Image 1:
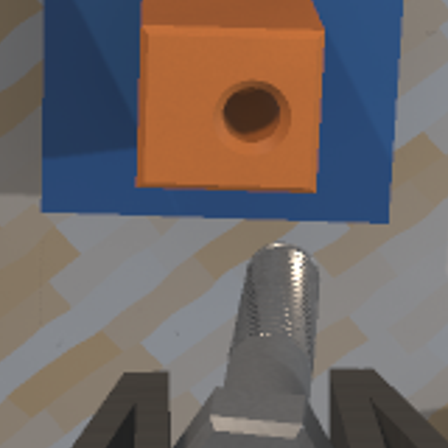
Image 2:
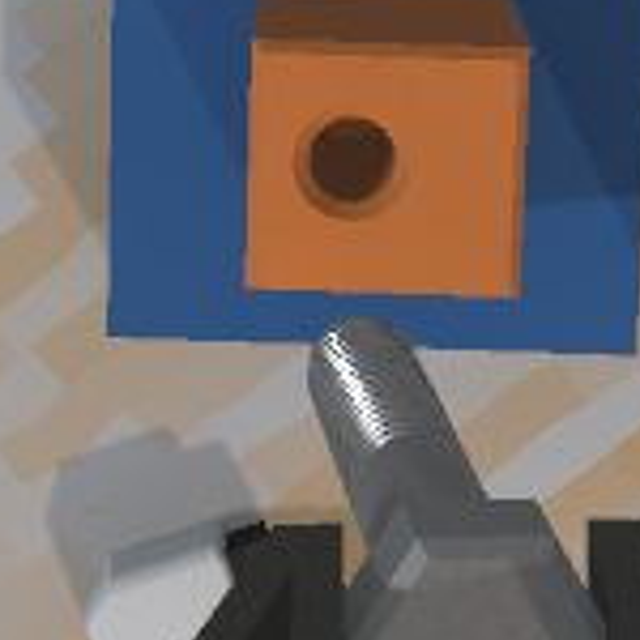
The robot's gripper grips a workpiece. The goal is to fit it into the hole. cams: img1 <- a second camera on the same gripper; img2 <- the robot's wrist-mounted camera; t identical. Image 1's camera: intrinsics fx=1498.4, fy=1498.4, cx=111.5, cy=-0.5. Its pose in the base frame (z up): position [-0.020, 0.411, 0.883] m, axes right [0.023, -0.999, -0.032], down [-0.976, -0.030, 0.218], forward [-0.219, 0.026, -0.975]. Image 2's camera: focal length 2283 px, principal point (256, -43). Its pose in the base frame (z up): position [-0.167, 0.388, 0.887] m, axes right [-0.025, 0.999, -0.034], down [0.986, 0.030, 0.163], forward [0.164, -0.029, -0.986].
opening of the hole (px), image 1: (252, 118)
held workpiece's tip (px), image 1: (283, 275)
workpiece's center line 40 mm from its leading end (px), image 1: (262, 422)
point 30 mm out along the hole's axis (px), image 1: (263, 173)
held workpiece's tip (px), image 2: (360, 367)
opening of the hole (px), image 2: (352, 163)
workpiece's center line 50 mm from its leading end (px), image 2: (469, 622)
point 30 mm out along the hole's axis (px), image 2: (354, 234)
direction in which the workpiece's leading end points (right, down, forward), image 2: [-0.10, -0.16, 0.98]
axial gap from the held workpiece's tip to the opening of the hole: 71.3 mm
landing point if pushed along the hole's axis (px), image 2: (353, 162)
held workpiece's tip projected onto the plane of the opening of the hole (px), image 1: (251, 118)
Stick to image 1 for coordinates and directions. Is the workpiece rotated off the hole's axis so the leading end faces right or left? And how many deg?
right, 8°
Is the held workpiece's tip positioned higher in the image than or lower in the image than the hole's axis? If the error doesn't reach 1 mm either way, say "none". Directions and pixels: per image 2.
none
